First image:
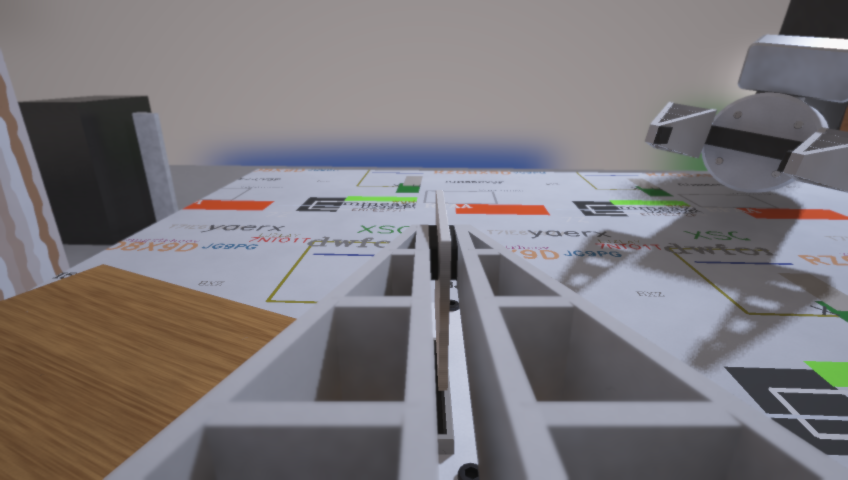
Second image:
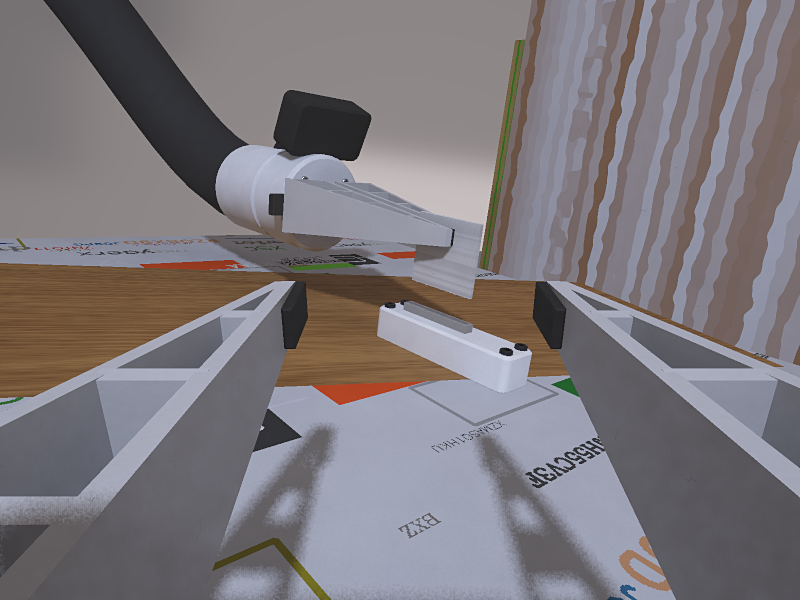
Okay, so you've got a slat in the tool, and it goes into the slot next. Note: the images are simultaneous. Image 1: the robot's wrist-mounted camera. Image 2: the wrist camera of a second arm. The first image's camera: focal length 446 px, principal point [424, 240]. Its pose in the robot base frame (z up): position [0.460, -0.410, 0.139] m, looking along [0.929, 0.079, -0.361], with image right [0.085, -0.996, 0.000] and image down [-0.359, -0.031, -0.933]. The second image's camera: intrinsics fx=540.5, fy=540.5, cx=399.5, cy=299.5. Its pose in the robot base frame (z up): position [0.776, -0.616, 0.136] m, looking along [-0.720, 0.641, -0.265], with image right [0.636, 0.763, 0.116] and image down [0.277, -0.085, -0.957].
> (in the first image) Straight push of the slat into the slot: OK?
Yes. It's lined up and straight, so push it straight in.
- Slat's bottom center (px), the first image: [440, 341]
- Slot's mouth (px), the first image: [439, 380]
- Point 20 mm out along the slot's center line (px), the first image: [440, 323]
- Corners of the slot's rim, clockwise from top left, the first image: [433, 339], [441, 339], [447, 434], [437, 434]
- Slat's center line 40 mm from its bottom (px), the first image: [442, 211]
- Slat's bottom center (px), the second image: [440, 288]
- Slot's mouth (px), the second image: [437, 312]
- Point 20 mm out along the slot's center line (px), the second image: [442, 278]
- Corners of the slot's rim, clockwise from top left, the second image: [408, 302], [411, 301], [468, 323], [465, 324]
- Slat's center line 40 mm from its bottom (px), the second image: [450, 217]
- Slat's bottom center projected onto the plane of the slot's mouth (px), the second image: [437, 312]
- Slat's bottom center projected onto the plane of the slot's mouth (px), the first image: [439, 380]
